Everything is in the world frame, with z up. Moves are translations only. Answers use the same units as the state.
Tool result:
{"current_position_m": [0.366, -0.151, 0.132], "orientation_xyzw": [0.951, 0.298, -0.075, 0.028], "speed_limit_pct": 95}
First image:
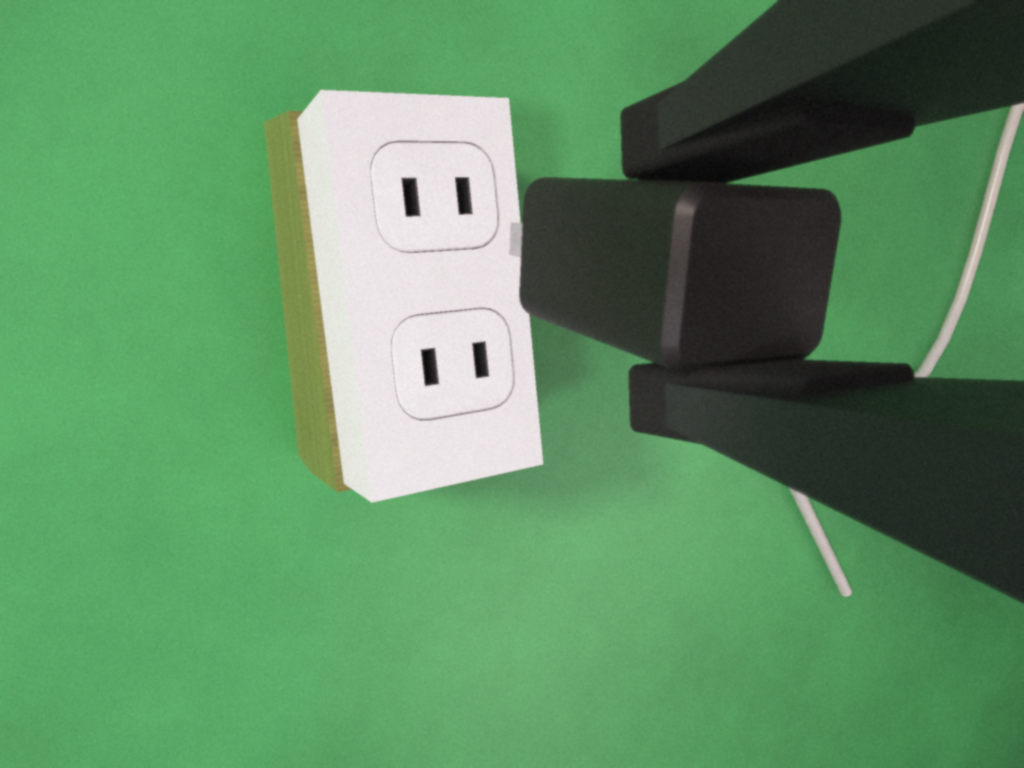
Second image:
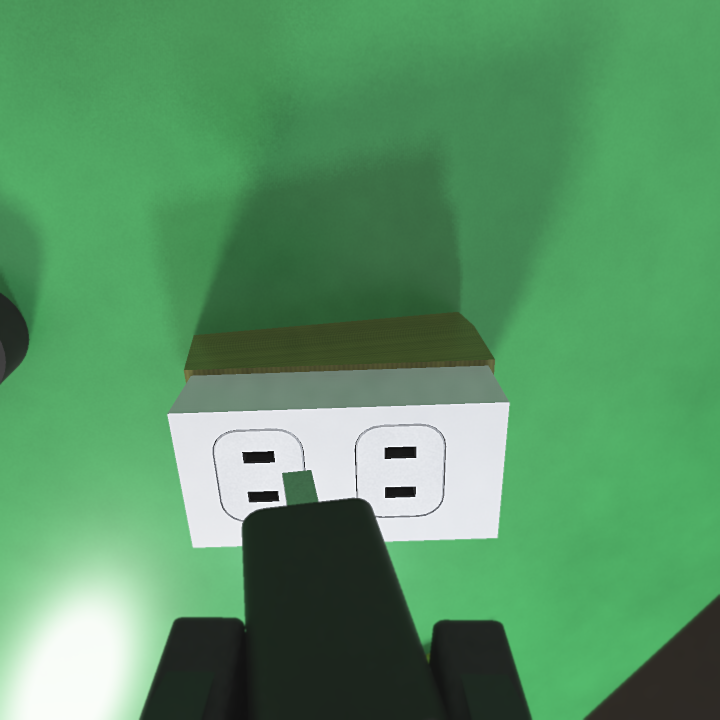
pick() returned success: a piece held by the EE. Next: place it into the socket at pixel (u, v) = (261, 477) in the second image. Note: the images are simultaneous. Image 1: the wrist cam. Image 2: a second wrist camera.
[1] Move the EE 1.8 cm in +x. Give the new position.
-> [0.384, -0.151, 0.132]
